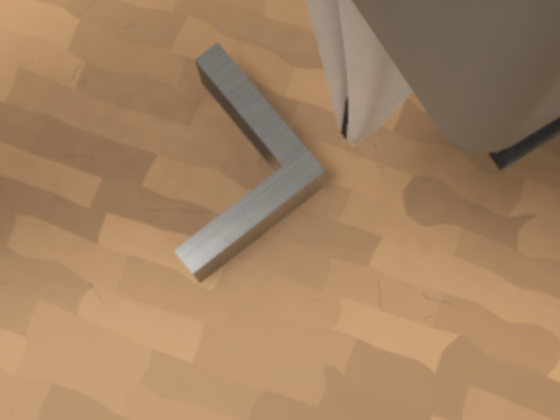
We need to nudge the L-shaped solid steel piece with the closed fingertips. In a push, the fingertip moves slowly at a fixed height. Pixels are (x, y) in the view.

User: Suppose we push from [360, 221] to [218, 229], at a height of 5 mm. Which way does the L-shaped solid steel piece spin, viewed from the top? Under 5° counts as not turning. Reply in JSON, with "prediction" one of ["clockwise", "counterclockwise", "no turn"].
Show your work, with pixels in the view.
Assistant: In the view, it goes mostly left.
The center of mass is at [251, 168]. Projected to the push's height, it's at [253, 174].
The push's line passes below the center of mass.
Pushing left, below the center of mass, turns it clockwise.
Answer: {"prediction": "clockwise"}
